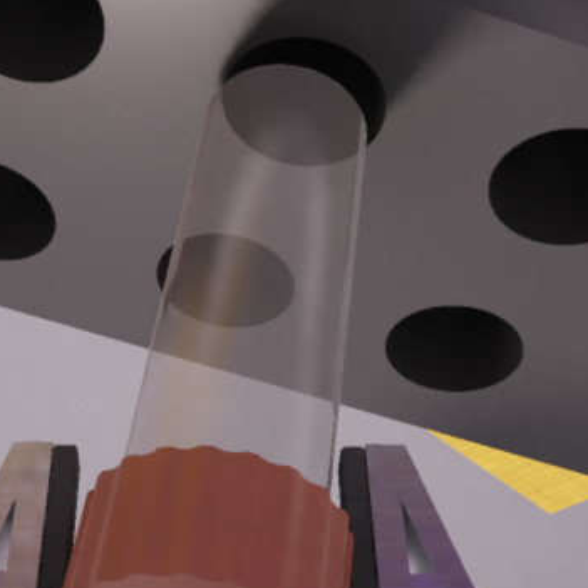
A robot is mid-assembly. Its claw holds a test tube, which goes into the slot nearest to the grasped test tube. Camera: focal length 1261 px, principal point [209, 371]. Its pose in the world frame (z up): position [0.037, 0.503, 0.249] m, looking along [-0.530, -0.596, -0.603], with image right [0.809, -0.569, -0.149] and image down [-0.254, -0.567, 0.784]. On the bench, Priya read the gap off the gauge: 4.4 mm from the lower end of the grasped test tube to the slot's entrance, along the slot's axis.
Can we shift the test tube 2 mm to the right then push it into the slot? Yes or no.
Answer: No. Tilt the test tube's back end 3° further from the camera, pivoting on its leading end. Then make that move, and guide it straight in.
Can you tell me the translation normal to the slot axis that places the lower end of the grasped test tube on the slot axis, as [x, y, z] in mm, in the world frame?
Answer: [1.6, -0.9, 0.0]
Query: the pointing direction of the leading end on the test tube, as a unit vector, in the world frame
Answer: [-0.03, -0.04, -1.00]
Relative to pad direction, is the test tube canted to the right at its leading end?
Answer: yes
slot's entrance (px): [303, 104]
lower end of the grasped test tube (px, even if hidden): [285, 128]
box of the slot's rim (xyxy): [222, 36, 386, 166]
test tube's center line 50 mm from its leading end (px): [231, 445]
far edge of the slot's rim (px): [293, 165]
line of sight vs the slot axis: 40°
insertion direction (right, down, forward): [0.15, -0.78, 0.60]
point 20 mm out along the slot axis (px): [285, 217]
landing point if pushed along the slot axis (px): [289, 104]
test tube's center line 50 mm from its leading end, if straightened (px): [228, 461]
